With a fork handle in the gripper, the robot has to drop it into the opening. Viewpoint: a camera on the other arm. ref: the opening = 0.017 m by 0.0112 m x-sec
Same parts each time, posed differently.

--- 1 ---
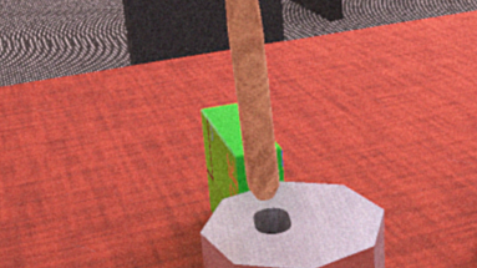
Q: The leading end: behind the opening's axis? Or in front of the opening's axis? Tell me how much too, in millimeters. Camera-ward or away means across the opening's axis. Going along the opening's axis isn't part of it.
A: In front, 1.6 mm
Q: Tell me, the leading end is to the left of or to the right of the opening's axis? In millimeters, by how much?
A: Left, 1.7 mm
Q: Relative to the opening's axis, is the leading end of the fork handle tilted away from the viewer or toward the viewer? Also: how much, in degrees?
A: 0°

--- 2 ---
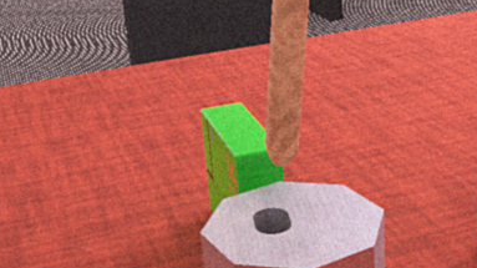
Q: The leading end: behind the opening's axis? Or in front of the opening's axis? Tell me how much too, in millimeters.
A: Behind, 0.6 mm
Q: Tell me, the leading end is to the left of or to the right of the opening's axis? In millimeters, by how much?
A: Right, 3.7 mm
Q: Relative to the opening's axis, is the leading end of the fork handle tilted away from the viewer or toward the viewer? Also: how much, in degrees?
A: Toward, 1°
